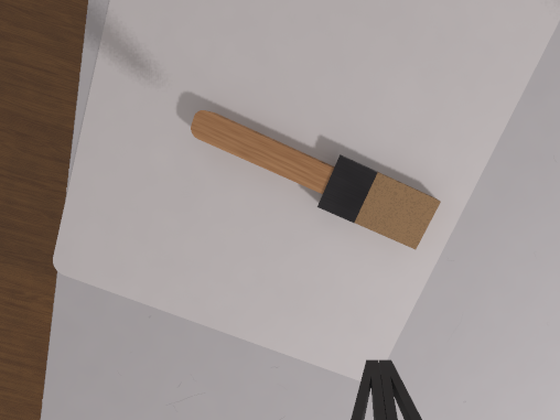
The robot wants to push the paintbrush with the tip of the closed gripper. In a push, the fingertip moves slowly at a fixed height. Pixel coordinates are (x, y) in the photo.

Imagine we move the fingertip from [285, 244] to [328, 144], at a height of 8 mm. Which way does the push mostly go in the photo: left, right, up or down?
up

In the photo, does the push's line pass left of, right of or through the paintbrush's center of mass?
Left of it

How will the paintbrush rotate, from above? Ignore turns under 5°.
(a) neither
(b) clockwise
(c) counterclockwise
b
